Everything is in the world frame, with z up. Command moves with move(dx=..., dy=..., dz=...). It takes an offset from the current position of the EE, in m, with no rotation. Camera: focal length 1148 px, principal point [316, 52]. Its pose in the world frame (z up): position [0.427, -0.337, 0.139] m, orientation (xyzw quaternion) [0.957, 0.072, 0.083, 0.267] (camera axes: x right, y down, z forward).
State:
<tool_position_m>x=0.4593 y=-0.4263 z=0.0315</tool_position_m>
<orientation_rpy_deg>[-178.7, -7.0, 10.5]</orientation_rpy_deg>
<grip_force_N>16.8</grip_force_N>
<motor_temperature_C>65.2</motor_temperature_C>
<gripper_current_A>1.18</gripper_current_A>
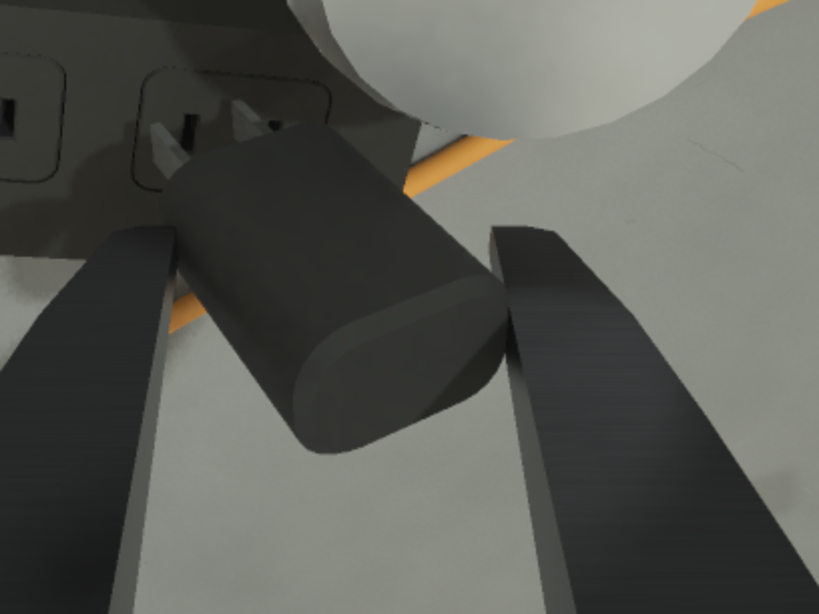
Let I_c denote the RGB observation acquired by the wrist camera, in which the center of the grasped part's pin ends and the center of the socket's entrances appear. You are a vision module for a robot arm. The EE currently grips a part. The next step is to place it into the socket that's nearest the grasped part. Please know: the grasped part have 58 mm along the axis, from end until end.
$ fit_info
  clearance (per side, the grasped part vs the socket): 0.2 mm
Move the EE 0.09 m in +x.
move(dx=0.0900, dy=0.0000, dz=0.0000)
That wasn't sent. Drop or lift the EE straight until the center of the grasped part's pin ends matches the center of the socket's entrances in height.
move(dx=0.0000, dy=0.0000, dz=-0.0051)
